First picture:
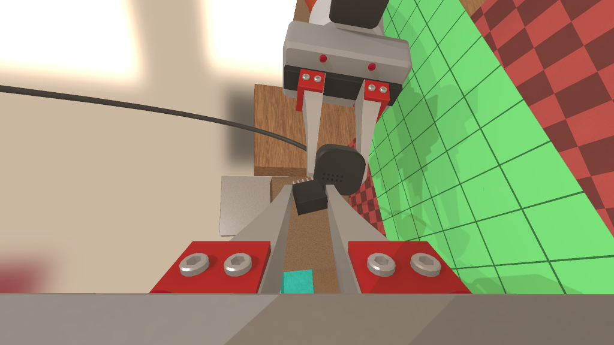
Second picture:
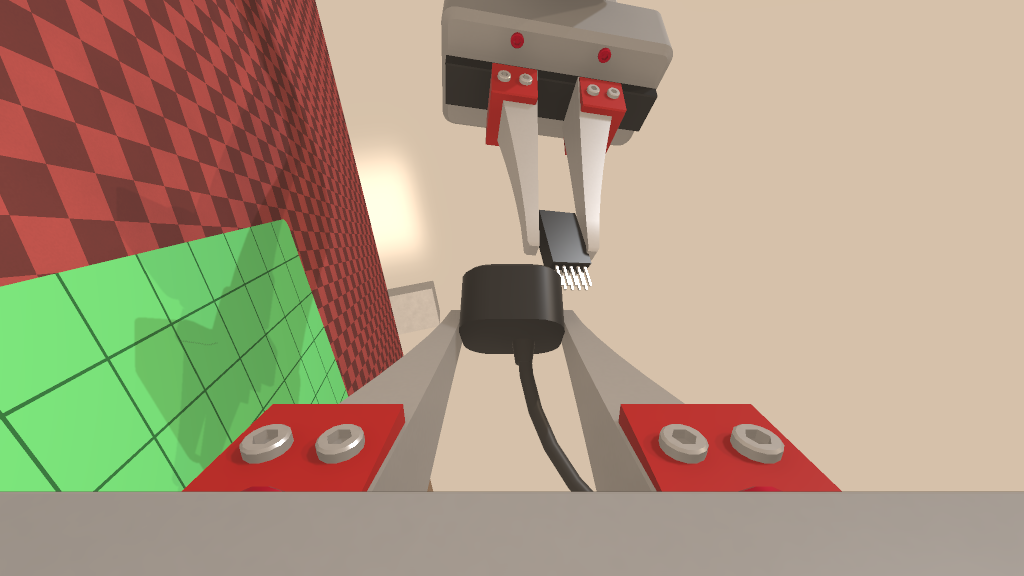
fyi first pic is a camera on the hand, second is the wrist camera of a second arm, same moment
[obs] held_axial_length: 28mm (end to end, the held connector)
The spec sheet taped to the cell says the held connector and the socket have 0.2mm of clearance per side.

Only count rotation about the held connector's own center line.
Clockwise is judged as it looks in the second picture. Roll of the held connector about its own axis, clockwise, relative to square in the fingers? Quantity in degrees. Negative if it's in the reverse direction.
+10
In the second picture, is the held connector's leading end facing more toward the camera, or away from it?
Toward
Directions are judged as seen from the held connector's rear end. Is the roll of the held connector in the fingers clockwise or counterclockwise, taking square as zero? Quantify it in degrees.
10 degrees counterclockwise
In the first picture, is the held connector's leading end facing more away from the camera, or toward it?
Away
